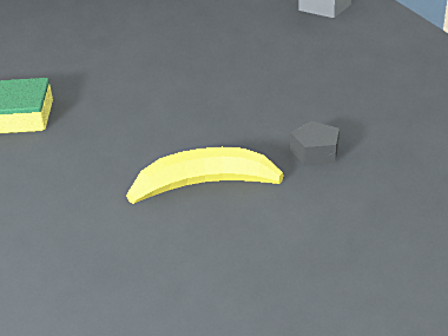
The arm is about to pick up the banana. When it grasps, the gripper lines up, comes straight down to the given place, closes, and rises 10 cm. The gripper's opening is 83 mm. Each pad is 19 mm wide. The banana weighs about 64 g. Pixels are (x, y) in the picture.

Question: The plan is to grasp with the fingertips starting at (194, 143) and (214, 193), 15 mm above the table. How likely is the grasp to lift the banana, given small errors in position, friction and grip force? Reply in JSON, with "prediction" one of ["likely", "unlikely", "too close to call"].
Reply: {"prediction": "too close to call"}
